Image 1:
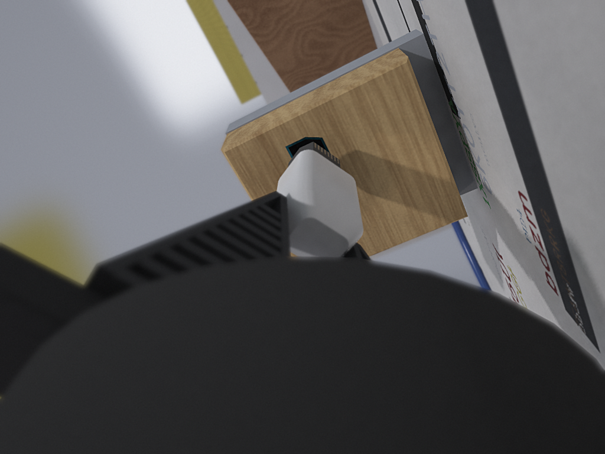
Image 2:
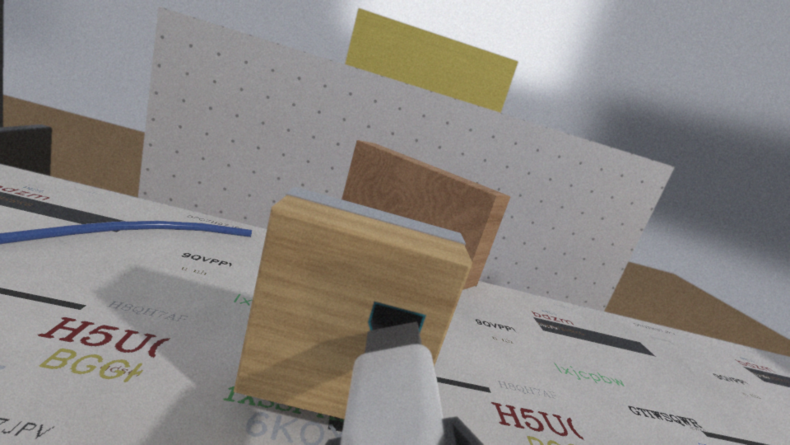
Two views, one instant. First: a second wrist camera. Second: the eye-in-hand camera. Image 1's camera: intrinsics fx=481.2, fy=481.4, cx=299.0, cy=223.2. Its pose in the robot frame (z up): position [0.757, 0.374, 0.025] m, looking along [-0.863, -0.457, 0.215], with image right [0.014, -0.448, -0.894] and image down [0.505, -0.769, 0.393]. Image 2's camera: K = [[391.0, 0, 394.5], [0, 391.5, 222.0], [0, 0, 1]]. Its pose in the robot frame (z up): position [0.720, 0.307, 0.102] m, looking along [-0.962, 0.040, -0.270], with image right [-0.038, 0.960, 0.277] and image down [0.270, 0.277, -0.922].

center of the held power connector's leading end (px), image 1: (316, 162)
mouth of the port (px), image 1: (313, 160)
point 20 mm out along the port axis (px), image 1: (314, 187)
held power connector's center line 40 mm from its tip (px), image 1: (316, 232)
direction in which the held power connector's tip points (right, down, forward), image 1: [0.03, -0.50, 0.87]
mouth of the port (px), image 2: (394, 325)
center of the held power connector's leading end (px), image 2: (395, 341)
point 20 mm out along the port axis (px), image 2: (394, 369)
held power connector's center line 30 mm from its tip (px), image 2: (396, 423)
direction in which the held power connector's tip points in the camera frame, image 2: [0.00, -0.25, 0.97]
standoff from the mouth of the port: 5.7 mm
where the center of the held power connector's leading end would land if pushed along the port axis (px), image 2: (396, 330)
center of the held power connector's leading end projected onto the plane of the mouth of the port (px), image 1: (316, 155)
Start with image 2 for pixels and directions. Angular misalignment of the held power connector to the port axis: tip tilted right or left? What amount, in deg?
left, 1°
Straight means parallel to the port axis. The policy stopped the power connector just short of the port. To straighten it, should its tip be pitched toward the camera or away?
Its tip should be pitched toward the camera.
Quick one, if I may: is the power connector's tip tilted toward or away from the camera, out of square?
Away
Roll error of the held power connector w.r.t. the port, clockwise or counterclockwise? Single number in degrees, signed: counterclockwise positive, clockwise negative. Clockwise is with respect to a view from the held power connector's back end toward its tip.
28
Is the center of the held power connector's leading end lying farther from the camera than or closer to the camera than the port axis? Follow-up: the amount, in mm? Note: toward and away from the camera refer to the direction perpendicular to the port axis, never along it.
farther, 1.6 mm
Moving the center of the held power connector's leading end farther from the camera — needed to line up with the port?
no
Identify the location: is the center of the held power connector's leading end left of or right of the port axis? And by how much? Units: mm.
right, 0.4 mm
